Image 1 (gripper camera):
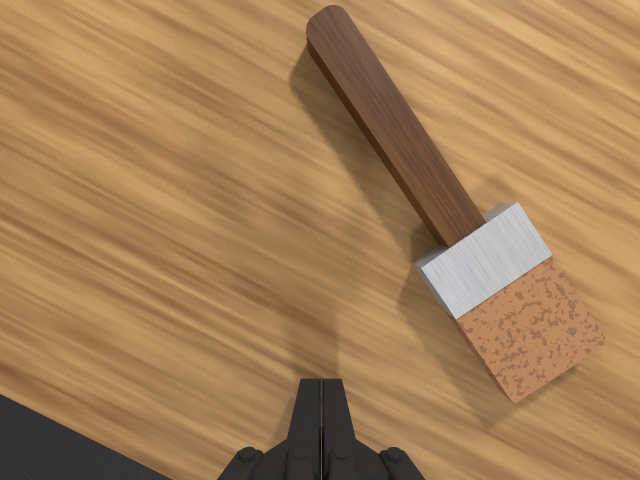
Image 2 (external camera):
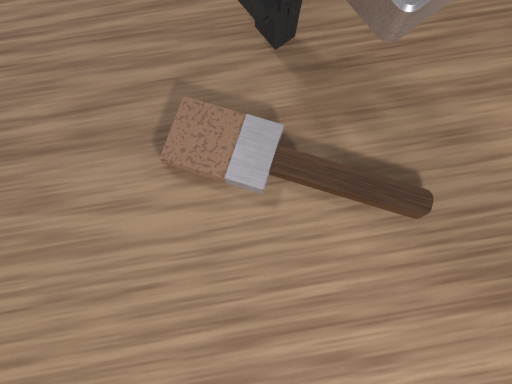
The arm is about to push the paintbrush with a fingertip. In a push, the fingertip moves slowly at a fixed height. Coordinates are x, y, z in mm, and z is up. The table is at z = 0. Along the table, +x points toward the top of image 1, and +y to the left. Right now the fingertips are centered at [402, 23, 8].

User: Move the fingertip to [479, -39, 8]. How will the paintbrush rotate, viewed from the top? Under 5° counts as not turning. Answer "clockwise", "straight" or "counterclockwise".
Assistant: straight

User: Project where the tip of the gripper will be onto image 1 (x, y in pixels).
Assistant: [468, 228]
